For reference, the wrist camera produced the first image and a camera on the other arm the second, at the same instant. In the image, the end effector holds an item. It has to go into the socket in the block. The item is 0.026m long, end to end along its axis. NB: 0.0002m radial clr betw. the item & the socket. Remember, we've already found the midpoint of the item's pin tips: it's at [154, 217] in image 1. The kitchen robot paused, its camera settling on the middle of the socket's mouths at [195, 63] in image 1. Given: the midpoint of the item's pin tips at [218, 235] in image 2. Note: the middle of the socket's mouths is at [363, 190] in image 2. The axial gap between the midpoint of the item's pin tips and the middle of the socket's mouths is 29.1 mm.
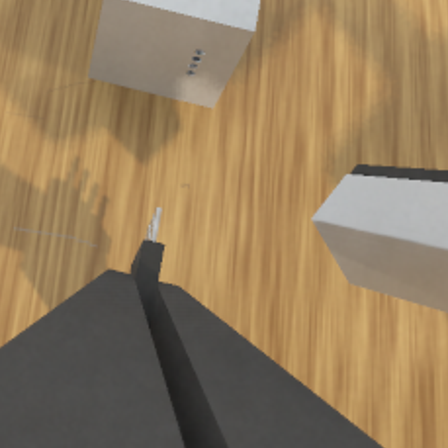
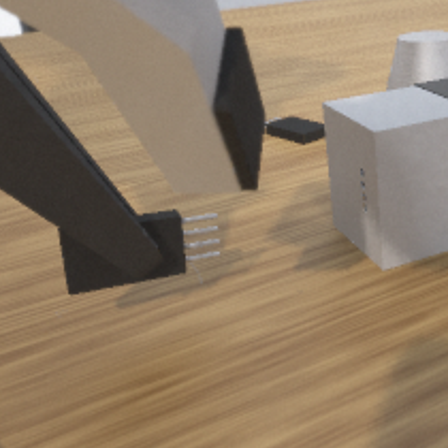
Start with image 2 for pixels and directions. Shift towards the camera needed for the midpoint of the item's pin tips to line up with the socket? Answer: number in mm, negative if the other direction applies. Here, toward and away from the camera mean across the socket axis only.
2

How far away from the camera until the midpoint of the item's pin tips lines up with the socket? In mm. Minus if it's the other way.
-2

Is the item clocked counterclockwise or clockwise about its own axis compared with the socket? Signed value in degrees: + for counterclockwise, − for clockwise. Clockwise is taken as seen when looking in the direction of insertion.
0

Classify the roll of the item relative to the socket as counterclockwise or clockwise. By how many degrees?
0°

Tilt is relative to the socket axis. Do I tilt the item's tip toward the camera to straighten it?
Yes.

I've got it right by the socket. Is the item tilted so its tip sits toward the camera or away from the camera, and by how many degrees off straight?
Tip away from the camera, 2°

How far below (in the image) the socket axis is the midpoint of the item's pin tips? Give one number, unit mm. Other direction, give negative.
2

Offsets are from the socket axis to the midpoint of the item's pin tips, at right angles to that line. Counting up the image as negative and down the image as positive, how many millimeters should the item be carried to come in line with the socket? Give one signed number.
-2 mm

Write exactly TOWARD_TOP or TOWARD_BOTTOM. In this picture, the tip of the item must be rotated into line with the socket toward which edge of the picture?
TOWARD_TOP

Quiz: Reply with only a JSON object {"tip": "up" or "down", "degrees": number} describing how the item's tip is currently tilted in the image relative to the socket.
{"tip": "down", "degrees": 4}

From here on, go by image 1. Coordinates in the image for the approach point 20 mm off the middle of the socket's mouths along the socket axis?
[174, 165]

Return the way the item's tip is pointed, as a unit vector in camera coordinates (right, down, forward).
[0.21, -0.86, 0.46]

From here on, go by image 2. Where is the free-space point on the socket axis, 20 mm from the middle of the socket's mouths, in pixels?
[266, 214]

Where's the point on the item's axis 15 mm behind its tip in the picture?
[131, 249]

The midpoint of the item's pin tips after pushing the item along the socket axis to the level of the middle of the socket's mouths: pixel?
[361, 199]

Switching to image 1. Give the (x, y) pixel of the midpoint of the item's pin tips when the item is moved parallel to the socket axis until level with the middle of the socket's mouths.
[185, 67]

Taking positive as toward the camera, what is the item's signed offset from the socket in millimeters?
-2 mm

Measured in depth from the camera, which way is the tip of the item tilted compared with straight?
Away from the camera
